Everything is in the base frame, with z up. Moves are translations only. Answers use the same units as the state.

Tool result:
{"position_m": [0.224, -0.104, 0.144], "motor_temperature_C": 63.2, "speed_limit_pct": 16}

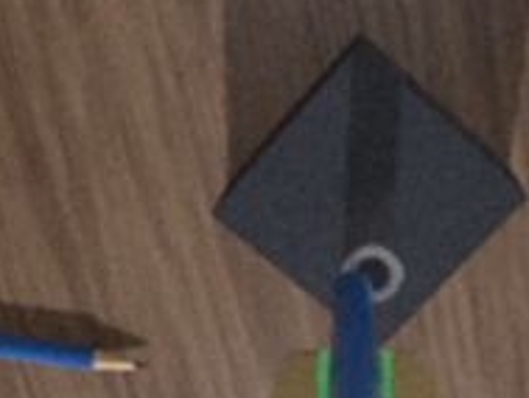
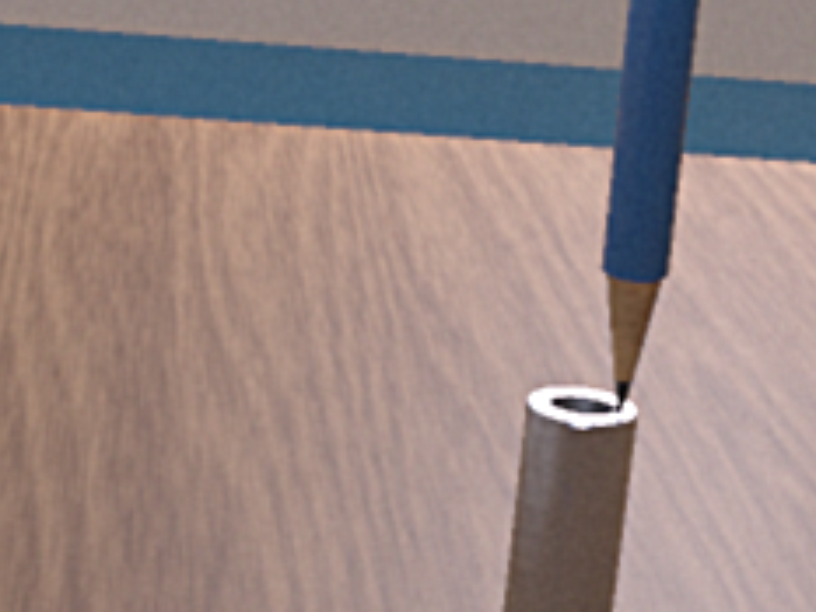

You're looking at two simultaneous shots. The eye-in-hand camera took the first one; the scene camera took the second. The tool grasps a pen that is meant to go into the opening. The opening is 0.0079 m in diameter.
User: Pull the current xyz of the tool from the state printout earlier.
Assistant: [0.224, -0.104, 0.144]
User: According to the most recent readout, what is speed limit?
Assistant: 16%
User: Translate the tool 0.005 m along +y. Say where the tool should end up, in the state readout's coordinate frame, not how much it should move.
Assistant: [0.224, -0.099, 0.144]
